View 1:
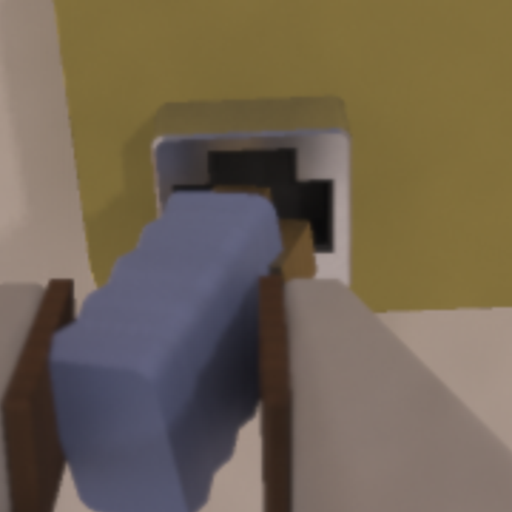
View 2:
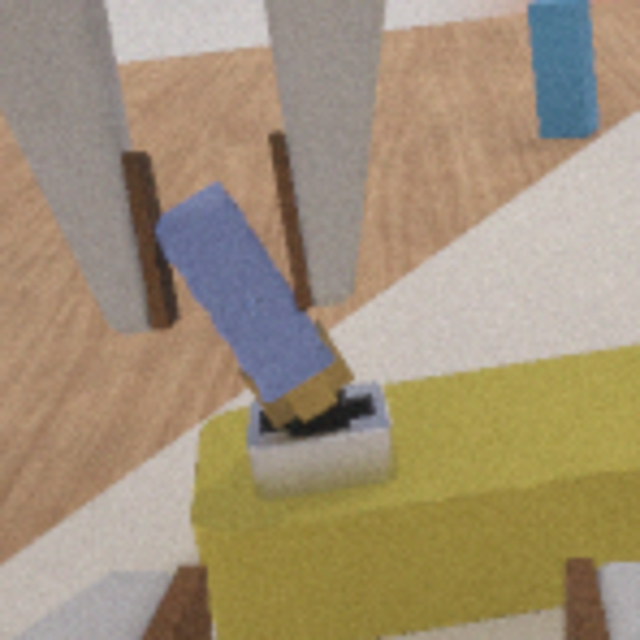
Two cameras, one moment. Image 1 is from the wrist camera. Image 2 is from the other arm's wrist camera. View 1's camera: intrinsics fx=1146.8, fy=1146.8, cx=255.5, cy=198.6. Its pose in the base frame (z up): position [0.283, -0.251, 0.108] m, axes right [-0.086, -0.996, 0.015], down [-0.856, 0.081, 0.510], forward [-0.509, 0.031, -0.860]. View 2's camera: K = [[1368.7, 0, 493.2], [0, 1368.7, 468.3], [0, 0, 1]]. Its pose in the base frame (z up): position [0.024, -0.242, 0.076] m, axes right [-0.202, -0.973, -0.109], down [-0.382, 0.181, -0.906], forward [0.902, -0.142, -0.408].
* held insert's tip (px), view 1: (254, 240)
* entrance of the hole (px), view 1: (254, 219)
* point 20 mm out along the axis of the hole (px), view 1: (257, 331)
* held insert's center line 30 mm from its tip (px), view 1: (129, 423)
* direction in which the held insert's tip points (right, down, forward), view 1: [0.36, -0.50, 0.79]
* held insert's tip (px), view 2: (313, 398)
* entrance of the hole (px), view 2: (317, 413)
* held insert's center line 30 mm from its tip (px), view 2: (201, 227)
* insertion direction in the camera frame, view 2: [0.11, 0.91, 0.41]
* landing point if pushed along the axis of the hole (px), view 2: (316, 415)
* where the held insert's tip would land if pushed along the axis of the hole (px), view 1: (254, 226)
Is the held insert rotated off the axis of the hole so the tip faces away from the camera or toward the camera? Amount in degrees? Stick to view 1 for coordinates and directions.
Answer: toward, 1 degree
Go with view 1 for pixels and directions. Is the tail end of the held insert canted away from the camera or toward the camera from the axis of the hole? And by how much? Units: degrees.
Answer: away, 1 degree
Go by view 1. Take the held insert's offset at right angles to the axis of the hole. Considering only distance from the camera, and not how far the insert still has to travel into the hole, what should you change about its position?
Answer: Move it closer to the camera
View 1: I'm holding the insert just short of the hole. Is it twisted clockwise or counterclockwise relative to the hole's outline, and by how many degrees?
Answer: Counterclockwise, 8 degrees.
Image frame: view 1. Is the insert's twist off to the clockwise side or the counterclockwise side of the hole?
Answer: counterclockwise
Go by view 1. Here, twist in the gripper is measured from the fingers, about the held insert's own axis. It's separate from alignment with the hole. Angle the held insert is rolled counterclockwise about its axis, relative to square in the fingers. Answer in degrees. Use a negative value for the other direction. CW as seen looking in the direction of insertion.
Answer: 10
